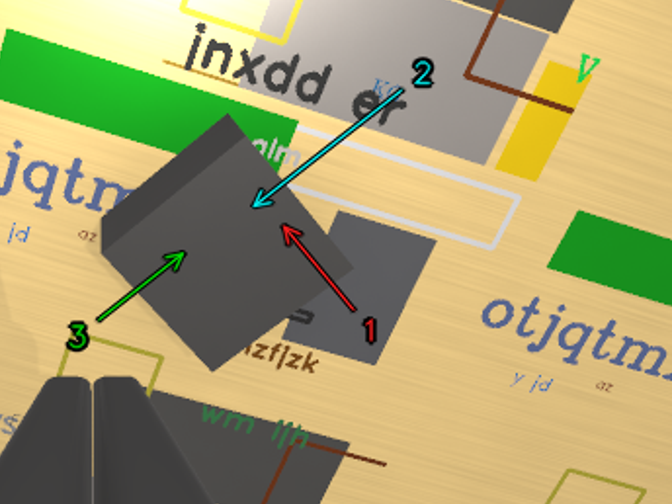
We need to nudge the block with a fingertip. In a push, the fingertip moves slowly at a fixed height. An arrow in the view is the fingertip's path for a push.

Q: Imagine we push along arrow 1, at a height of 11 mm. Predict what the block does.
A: It slides, and turns counterclockwise by about 20° (seen from above).
